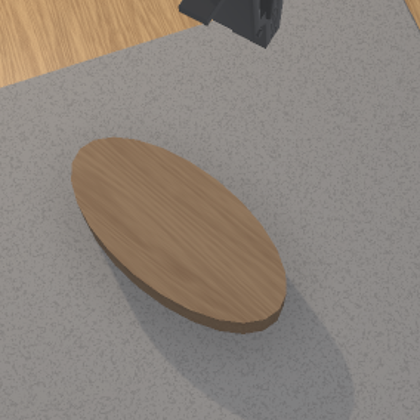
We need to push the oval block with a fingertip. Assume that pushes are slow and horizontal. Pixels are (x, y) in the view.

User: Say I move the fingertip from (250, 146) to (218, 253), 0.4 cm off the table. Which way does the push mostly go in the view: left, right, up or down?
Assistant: down

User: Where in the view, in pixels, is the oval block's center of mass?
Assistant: (177, 233)

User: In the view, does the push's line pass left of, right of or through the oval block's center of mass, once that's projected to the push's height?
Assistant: Right of it

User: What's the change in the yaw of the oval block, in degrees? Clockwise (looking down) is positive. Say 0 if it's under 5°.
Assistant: 30
